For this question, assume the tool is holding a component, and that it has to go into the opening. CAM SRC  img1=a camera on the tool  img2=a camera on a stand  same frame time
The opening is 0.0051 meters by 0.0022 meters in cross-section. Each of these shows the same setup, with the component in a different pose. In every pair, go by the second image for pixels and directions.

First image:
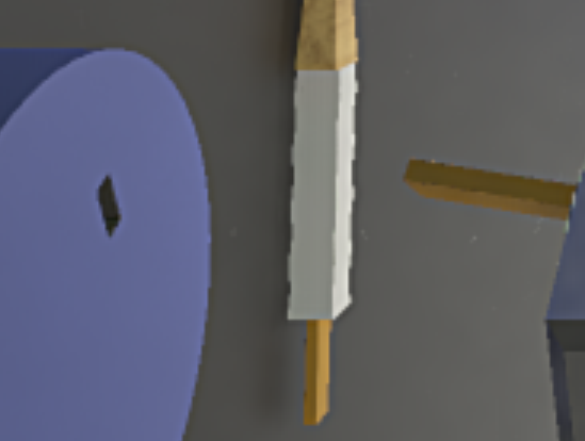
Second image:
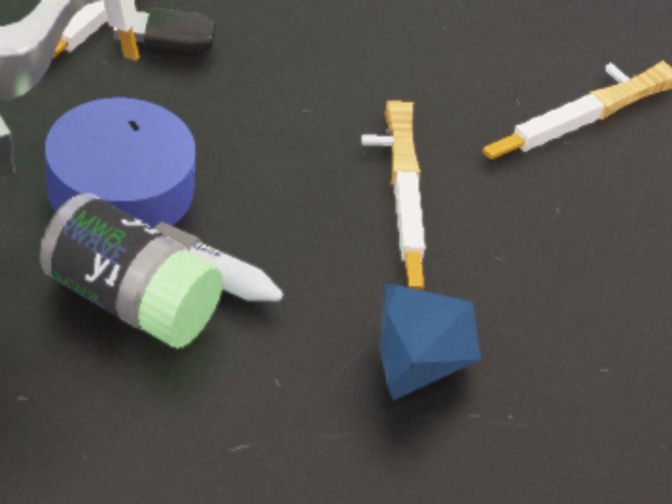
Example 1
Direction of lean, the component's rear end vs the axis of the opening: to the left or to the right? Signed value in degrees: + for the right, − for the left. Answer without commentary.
-10
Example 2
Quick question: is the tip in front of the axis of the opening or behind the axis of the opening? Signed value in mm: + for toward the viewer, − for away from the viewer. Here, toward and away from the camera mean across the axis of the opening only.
-2.8
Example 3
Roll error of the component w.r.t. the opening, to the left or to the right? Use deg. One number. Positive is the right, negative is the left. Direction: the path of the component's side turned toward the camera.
30
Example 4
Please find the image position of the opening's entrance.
(134, 125)
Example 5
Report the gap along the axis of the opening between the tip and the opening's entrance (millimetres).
26.7 mm

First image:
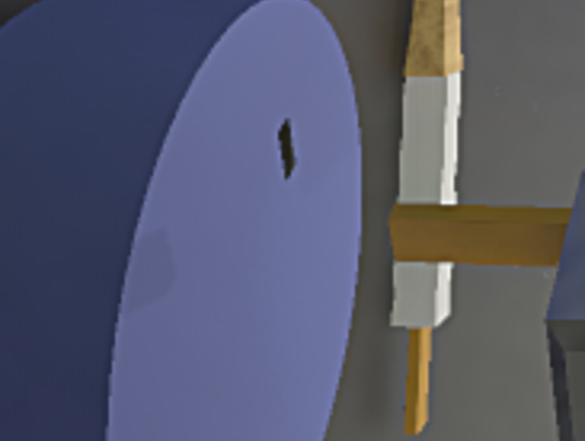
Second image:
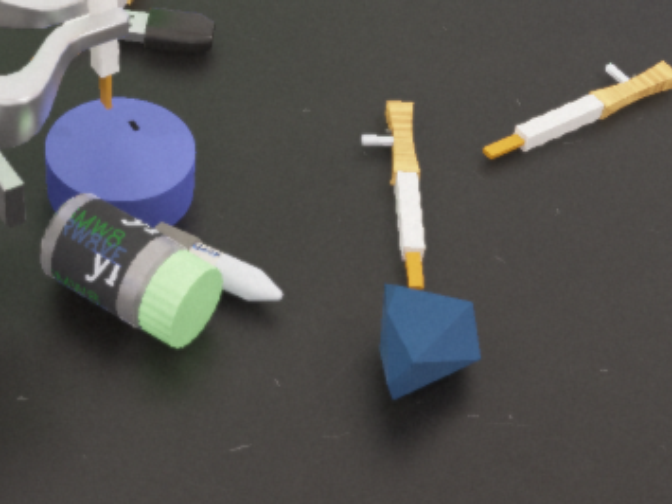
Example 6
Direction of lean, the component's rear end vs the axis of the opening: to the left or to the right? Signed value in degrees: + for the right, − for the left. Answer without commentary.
-1
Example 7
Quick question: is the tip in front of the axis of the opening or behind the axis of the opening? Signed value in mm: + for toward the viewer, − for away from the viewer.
4.6
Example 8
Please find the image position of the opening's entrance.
(134, 125)
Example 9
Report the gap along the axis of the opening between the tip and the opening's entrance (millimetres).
12.8 mm
